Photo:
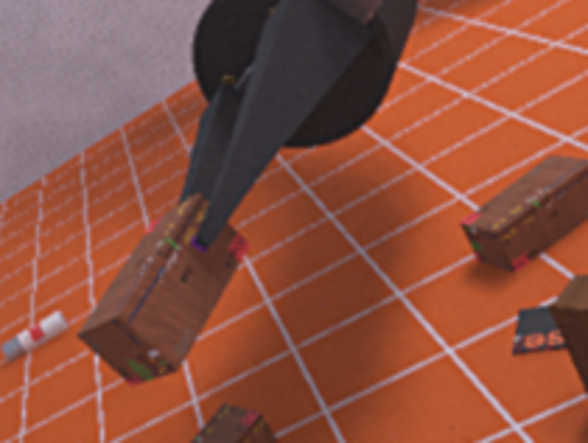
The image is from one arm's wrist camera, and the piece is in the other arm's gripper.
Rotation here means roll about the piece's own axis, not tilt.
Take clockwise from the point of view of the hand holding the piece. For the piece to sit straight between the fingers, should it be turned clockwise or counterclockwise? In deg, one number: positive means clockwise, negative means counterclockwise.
15
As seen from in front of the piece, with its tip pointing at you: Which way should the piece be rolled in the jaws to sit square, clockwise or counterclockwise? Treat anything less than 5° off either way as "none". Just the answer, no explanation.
Counterclockwise
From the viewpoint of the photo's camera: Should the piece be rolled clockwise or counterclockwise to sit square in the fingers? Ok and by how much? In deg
15° counterclockwise
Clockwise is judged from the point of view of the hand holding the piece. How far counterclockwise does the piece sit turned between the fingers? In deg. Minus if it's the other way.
15
